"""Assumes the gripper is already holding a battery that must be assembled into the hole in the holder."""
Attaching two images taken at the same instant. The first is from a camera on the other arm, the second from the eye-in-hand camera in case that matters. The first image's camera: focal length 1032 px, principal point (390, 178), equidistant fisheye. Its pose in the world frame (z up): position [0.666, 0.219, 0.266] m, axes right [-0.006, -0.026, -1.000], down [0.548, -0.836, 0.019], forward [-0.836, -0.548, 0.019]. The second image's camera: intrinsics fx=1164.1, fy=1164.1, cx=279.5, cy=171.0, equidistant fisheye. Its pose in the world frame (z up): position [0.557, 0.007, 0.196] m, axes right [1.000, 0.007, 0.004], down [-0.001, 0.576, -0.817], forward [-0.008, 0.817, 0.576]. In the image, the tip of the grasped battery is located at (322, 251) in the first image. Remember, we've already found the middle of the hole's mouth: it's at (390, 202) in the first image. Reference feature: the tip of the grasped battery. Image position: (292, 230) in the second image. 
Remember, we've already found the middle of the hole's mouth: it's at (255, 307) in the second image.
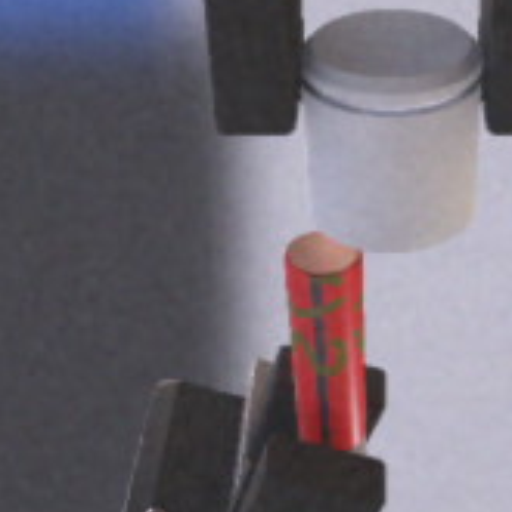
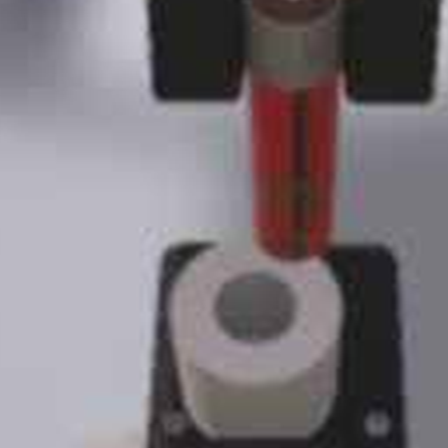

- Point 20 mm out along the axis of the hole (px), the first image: (390, 315)
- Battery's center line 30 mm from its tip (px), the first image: (331, 408)
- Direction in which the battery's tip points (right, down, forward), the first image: [0.00, -0.84, -0.55]
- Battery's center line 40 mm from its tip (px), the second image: (293, 17)
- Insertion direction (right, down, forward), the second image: [0.01, 0.60, 0.80]
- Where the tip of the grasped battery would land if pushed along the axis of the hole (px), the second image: (292, 249)
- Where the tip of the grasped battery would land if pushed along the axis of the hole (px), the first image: (321, 223)
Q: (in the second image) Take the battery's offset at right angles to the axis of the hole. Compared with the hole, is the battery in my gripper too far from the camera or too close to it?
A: It's too far from the camera.
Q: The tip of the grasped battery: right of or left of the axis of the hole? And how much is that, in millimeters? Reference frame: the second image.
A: Right, 5.1 mm
